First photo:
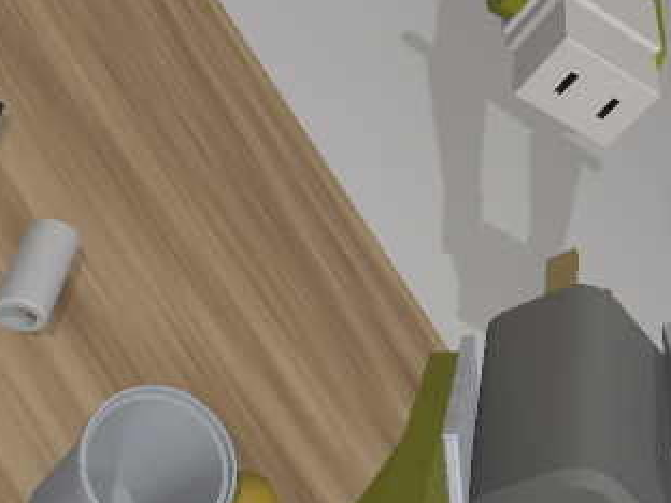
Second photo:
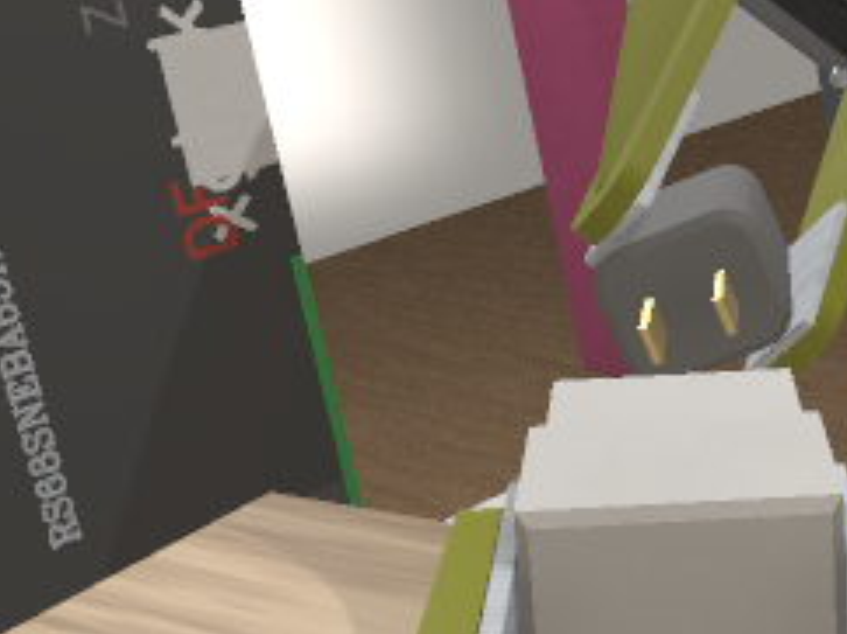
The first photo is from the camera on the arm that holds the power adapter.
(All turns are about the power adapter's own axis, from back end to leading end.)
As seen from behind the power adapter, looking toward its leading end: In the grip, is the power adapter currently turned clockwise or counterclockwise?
Counterclockwise

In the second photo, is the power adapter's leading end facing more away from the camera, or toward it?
Toward
